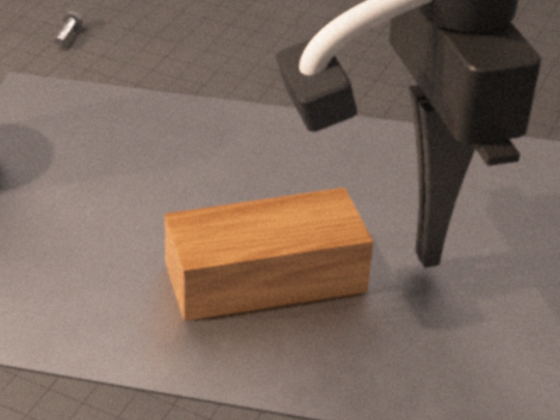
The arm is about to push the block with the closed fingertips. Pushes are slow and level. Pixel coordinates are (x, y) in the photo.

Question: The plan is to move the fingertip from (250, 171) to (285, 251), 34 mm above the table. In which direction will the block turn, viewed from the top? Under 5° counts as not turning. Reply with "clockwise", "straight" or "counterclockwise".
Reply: clockwise
